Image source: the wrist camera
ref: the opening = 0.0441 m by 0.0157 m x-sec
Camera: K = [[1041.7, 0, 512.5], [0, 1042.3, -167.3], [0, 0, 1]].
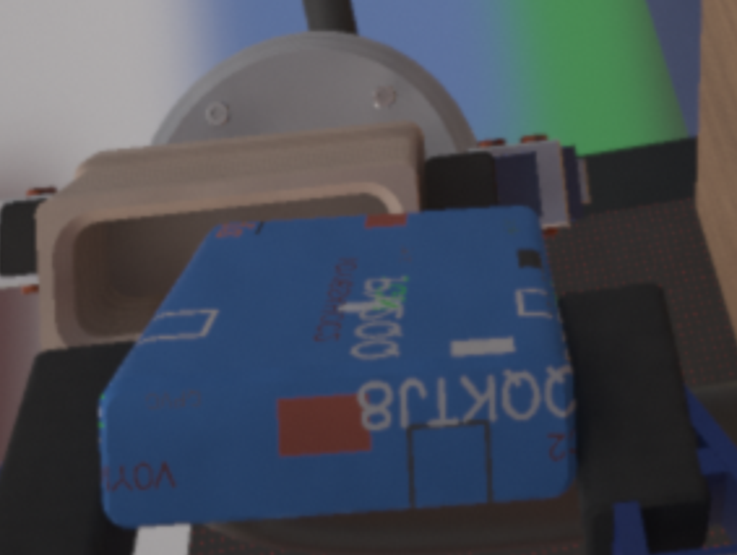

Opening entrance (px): (233, 268)
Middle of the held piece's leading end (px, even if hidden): (376, 265)
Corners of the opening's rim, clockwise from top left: (66, 228), (388, 193), (396, 308), (71, 346)
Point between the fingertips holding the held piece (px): (358, 343)
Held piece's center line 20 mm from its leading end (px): (360, 340)
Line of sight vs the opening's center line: 19°
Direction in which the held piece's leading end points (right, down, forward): [-0.05, 0.01, 1.00]
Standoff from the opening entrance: 17.0 mm
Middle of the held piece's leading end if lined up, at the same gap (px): (208, 313)
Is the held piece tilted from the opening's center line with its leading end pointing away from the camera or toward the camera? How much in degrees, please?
Toward, 5°
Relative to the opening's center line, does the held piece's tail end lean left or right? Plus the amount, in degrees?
Left, 1°
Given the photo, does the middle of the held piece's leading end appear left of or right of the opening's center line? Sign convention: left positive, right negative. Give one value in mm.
-17.6
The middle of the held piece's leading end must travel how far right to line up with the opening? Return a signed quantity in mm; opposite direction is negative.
-17.6
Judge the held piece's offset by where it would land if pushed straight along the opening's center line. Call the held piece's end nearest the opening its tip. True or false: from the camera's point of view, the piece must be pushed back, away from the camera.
True
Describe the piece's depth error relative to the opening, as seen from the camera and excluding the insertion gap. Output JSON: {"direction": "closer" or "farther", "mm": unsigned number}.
{"direction": "closer", "mm": 11.4}
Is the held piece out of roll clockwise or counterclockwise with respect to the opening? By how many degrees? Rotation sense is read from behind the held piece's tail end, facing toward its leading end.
Clockwise, 2°
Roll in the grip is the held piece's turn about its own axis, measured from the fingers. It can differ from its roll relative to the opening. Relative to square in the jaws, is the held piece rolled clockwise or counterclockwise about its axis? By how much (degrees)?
Clockwise, 3°
